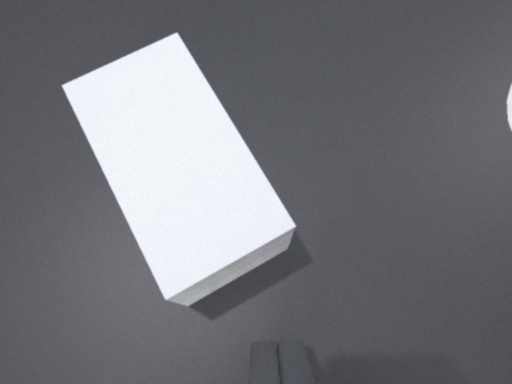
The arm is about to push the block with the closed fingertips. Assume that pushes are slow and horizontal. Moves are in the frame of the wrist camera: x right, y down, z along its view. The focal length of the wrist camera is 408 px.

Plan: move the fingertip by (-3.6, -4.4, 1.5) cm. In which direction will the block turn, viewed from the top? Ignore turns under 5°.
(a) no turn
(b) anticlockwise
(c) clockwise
c

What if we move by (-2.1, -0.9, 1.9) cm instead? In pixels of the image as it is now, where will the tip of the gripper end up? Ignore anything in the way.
(218, 320)

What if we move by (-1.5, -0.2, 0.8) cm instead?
(232, 353)
